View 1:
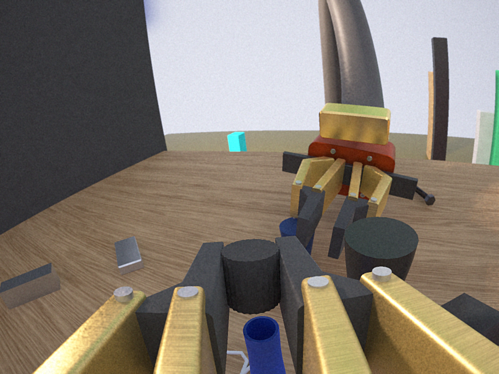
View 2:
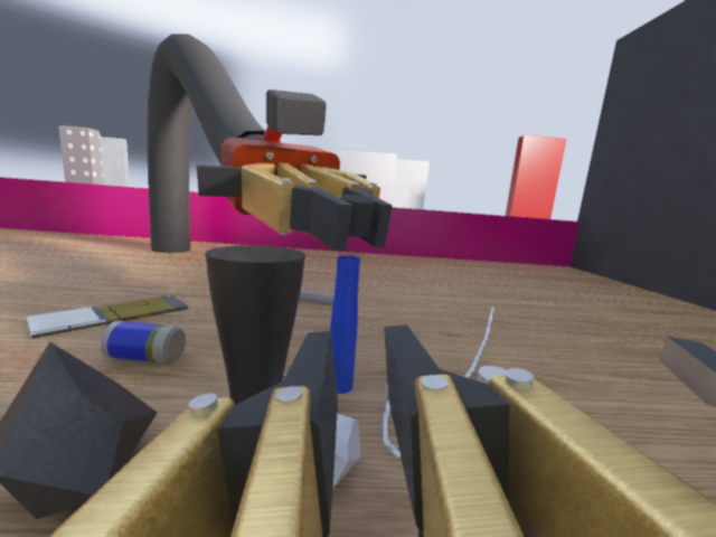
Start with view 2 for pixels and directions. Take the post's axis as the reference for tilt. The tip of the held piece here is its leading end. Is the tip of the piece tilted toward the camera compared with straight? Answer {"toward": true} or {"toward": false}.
{"toward": false}
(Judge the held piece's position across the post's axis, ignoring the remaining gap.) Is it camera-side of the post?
Yes.
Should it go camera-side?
No.
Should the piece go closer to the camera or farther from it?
Farther
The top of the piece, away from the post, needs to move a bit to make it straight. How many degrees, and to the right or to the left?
3.6° to the left
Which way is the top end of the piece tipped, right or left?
It's tipped right.
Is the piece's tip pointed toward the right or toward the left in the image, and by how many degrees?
Toward the left, 3.6°
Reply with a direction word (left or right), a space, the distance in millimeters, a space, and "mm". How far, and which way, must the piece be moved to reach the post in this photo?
left 1.4 mm
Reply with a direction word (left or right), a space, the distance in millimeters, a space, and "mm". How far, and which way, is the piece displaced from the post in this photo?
right 1.4 mm
